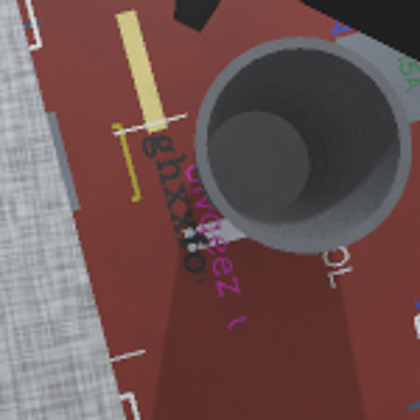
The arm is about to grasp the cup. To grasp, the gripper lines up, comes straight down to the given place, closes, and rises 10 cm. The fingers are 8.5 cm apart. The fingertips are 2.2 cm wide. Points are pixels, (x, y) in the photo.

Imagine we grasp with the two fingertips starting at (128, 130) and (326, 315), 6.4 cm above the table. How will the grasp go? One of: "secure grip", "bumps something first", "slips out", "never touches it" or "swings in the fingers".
slips out
